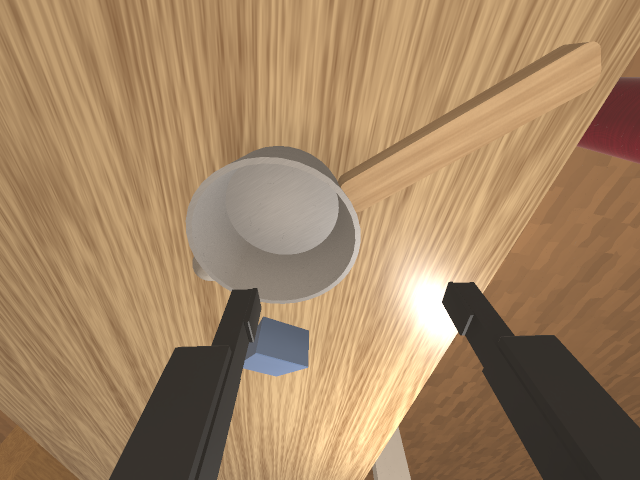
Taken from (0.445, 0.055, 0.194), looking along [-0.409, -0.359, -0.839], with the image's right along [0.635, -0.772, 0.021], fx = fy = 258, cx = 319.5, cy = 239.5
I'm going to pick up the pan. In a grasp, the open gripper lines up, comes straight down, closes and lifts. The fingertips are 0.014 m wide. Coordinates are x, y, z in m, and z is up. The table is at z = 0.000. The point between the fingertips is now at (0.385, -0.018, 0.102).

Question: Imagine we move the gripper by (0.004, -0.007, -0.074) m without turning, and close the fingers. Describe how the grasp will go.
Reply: It's held firmly, and lifts cleanly.
